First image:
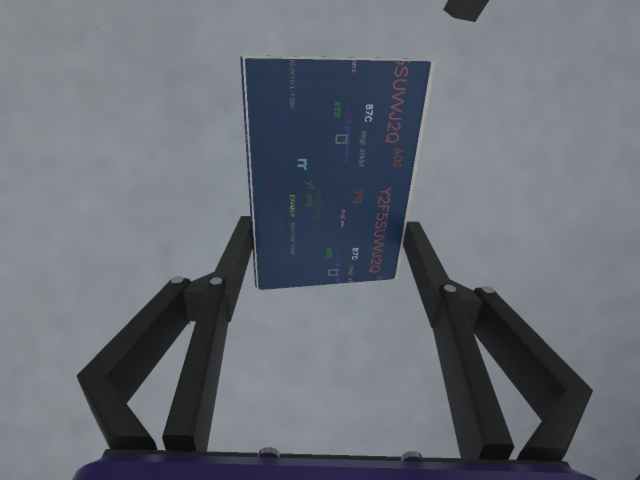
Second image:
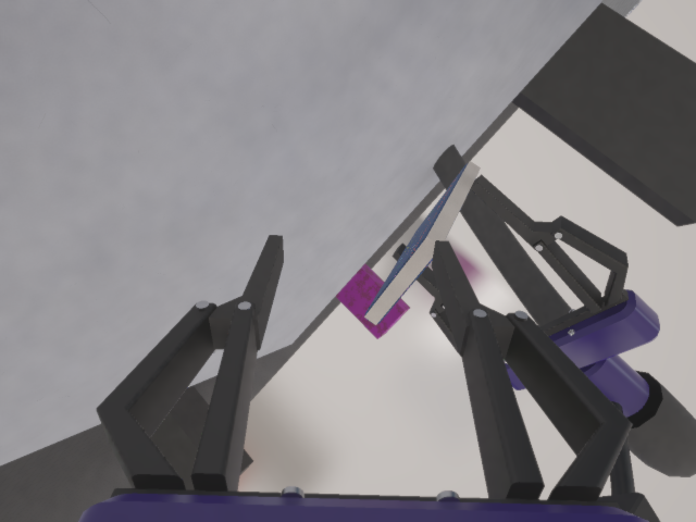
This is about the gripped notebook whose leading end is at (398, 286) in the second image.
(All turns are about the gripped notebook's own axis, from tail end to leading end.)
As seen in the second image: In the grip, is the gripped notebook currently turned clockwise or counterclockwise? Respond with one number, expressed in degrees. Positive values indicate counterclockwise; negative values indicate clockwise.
10

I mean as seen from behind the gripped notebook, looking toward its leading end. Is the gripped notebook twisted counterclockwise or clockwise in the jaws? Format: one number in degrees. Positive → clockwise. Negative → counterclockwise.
10

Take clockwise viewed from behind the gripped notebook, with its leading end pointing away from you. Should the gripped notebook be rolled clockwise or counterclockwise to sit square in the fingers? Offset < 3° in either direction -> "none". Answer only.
Counterclockwise
